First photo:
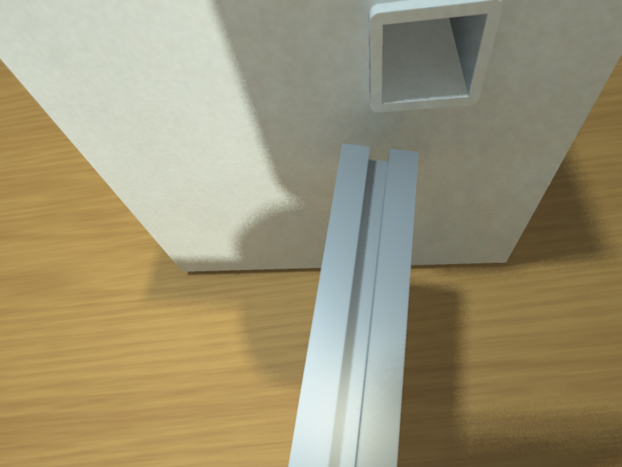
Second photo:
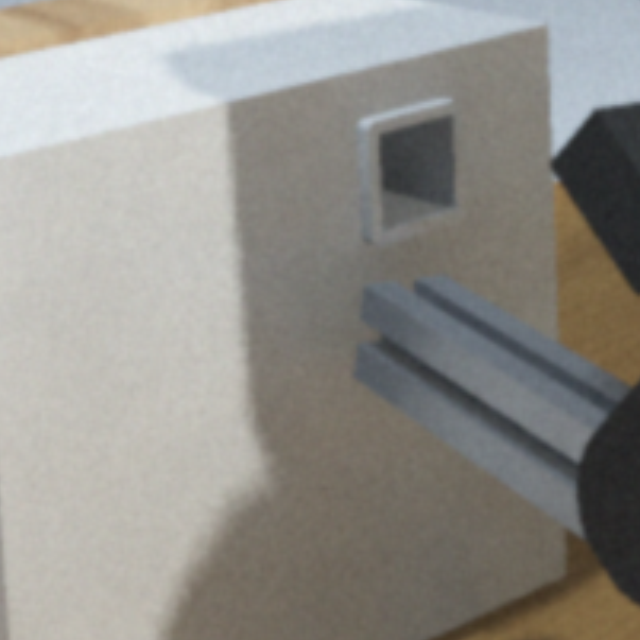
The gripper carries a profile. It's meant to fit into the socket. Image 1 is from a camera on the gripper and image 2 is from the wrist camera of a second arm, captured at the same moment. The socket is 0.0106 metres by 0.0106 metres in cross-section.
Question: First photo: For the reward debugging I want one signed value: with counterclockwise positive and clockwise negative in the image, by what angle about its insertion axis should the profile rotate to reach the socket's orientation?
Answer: 6°

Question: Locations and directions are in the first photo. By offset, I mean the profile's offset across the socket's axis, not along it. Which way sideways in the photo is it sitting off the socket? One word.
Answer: left

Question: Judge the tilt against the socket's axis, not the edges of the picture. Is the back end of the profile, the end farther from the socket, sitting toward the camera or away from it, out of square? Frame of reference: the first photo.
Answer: Away from it

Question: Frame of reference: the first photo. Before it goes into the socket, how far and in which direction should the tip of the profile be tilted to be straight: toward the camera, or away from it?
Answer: 5° away from the camera

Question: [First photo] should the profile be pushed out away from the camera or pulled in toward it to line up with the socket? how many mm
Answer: pulled in toward the camera, 13.5 mm

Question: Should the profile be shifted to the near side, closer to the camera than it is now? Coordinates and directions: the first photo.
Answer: Yes

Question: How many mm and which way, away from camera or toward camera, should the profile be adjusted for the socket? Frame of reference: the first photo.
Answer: 13.5 mm toward the camera.

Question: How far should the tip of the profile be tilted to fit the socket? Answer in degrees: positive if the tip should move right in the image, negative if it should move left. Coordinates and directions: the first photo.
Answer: -9°

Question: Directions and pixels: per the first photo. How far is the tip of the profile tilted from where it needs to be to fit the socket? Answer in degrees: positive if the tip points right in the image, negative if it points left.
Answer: +9°
